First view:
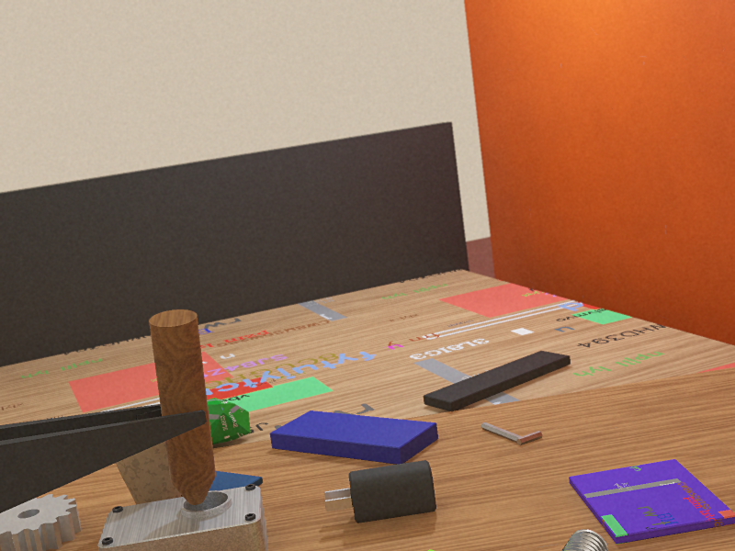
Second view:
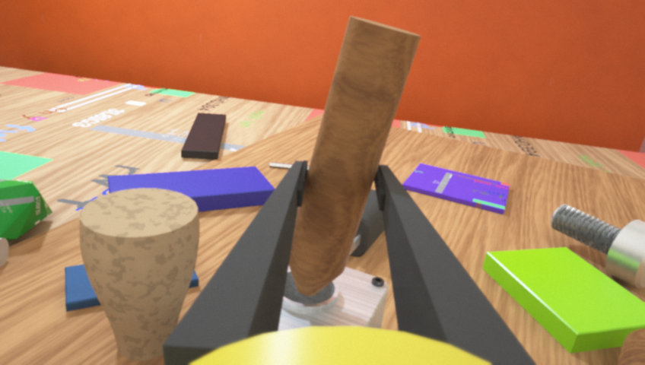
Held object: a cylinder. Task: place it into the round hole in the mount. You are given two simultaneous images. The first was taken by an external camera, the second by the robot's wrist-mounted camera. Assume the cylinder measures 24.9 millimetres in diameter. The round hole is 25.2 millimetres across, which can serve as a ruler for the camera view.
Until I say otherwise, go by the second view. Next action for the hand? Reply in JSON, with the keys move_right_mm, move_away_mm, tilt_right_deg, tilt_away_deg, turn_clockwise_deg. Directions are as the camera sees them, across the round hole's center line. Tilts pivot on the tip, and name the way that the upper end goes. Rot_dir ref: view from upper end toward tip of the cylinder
{"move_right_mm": -0.3, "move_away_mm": 5.2, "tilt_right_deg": -9, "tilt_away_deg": 0, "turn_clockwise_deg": 0}
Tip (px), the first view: (196, 500)
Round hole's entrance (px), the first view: (205, 501)
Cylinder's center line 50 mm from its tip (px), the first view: (186, 420)
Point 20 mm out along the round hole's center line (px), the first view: (199, 467)
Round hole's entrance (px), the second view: (306, 285)
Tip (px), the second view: (306, 289)
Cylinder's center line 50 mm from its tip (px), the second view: (338, 183)
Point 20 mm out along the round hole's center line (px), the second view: (310, 245)
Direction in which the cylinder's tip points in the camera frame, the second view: [-0.25, 0.90, 0.36]
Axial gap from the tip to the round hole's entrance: 2.0 mm
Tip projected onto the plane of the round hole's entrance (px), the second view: (306, 293)
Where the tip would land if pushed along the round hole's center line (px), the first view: (196, 504)
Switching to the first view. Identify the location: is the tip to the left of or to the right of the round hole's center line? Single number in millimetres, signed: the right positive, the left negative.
-5.0
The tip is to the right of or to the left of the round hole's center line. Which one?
Left
